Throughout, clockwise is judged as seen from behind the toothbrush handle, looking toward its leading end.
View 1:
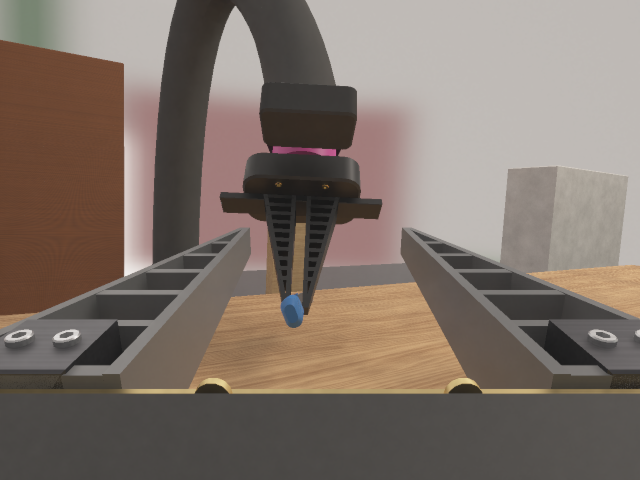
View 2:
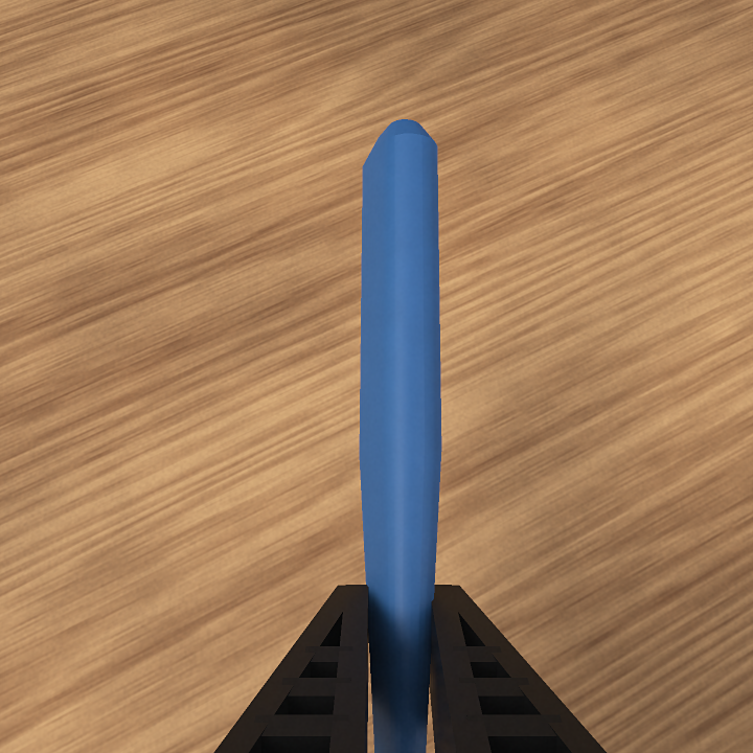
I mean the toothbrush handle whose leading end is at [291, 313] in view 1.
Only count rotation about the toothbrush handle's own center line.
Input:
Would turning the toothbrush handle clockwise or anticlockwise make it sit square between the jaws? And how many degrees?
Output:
anticlockwise, 24°

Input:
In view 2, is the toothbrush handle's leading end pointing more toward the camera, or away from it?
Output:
away
